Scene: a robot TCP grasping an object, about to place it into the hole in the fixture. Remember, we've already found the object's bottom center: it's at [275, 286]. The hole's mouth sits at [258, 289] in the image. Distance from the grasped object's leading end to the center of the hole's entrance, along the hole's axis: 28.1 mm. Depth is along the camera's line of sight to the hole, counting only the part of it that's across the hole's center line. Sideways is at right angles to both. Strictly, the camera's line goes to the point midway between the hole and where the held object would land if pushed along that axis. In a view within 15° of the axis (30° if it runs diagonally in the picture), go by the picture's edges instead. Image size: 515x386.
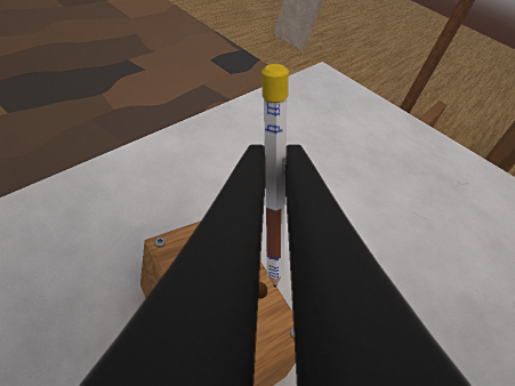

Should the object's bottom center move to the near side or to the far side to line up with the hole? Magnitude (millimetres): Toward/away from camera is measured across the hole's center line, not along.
far side, 12.9 mm

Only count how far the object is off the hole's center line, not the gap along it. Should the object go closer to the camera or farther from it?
Farther

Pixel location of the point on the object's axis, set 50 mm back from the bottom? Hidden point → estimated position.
[275, 192]

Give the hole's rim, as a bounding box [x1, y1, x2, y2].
[249, 281, 267, 298]

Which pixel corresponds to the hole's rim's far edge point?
[262, 282]

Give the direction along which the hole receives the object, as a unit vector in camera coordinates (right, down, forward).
[-0.26, 0.77, 0.59]

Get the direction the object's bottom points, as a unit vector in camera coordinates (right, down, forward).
[0.00, 0.85, 0.53]

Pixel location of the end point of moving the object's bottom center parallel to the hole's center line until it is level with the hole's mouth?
[259, 319]

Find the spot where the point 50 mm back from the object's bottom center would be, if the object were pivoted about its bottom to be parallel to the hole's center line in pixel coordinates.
[314, 206]
